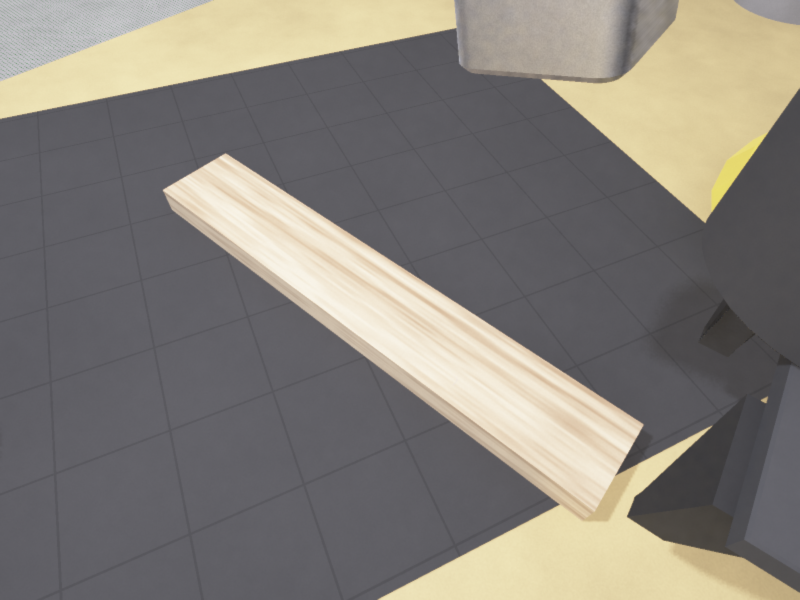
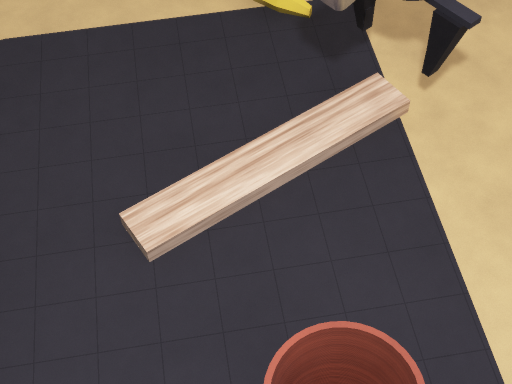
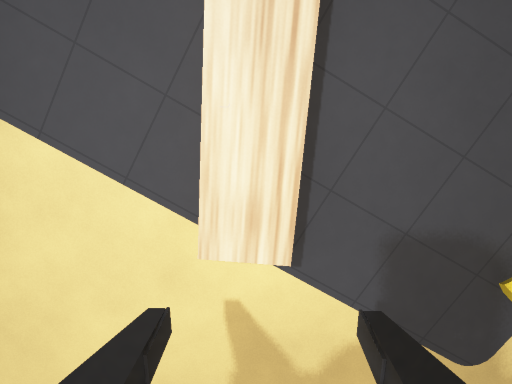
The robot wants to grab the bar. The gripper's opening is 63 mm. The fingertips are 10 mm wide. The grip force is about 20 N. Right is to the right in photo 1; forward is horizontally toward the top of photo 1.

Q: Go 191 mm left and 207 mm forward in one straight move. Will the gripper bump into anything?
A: No.
